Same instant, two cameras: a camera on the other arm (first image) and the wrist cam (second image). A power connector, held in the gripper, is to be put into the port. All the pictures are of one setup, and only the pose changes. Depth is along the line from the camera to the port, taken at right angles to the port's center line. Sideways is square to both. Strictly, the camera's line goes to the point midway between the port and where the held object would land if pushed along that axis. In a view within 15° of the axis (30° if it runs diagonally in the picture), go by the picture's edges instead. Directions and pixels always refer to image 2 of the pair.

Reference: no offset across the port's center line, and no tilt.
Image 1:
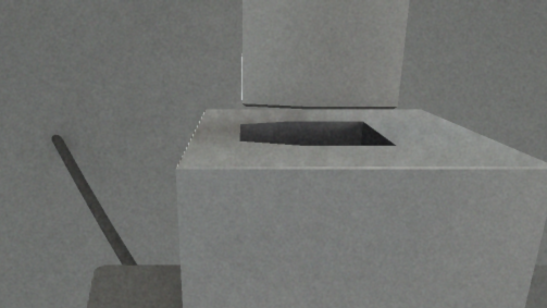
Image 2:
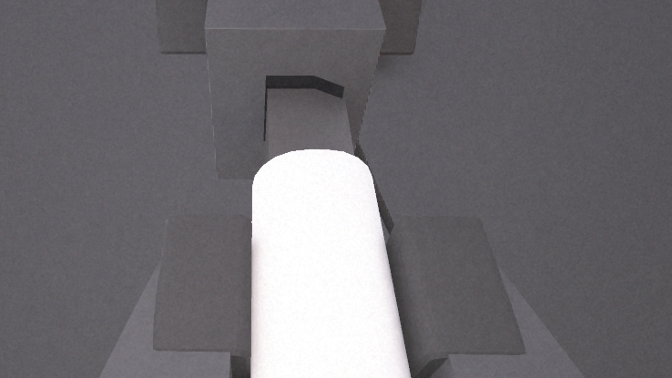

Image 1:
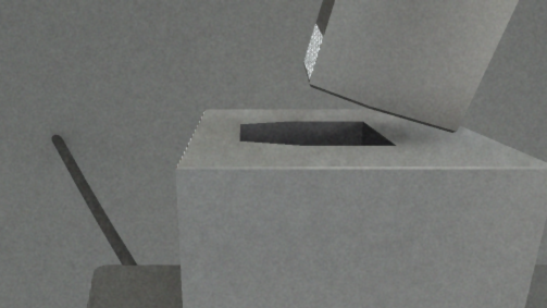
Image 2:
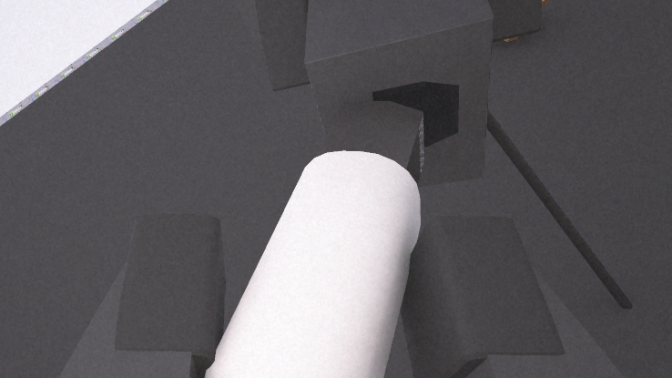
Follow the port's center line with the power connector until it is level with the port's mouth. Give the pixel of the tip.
(383, 122)

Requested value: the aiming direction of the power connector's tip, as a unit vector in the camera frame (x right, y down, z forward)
[0.39, -0.73, 0.56]
